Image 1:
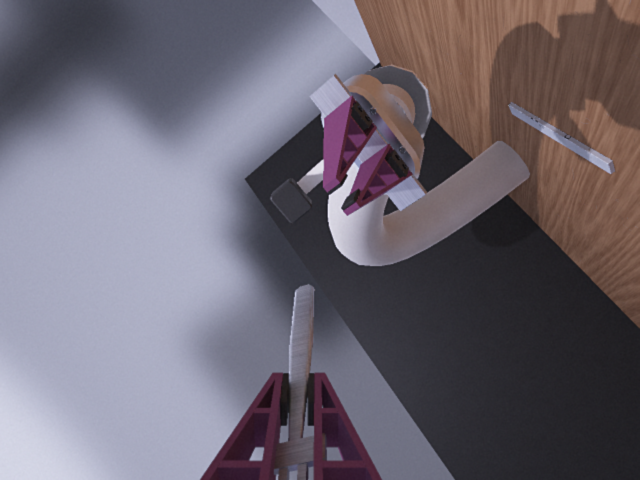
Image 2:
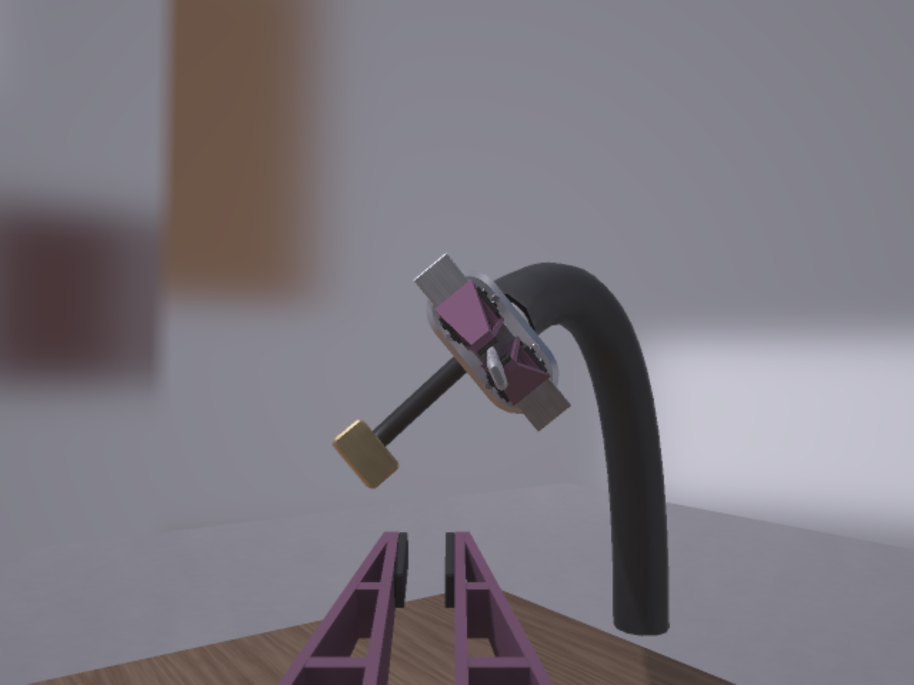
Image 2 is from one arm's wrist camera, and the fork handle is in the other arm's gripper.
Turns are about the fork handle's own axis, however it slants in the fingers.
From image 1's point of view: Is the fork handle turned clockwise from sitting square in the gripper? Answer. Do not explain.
no
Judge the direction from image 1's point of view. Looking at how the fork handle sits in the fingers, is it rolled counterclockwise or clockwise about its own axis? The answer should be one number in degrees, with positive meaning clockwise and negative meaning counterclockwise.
-16
